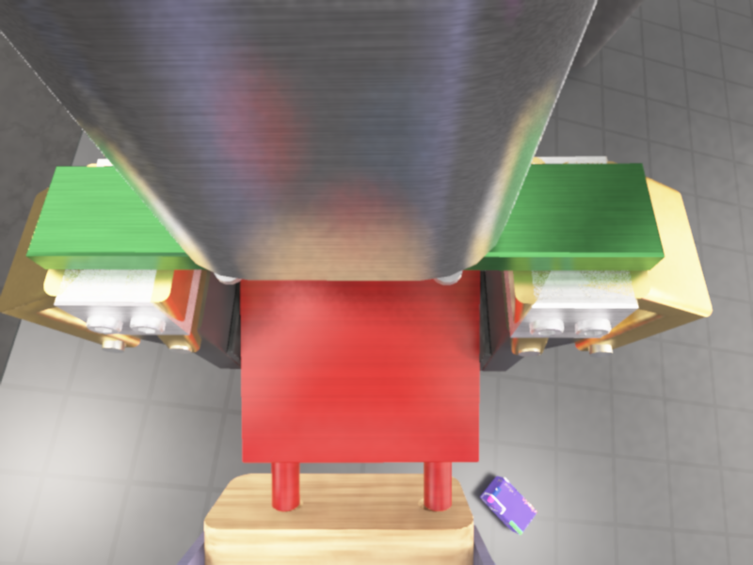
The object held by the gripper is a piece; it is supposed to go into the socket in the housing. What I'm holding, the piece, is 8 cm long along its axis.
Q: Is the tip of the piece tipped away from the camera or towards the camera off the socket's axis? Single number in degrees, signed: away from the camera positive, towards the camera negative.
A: 0.7
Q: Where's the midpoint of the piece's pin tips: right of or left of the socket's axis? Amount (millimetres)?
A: Right, 0.3 mm
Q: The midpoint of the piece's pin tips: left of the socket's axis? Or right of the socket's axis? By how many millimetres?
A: Right, 0.3 mm
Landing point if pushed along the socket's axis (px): [361, 514]
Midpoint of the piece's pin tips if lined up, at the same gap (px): [360, 495]
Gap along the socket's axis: 2.6 mm
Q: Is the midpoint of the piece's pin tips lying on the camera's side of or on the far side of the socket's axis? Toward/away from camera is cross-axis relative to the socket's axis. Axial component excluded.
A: Camera's side
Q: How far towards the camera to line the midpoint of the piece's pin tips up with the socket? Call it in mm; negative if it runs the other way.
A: -6.2
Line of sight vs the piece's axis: 63.6°
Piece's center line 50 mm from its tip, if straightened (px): [361, 324]
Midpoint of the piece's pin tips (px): [361, 505]
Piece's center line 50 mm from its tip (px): [361, 324]
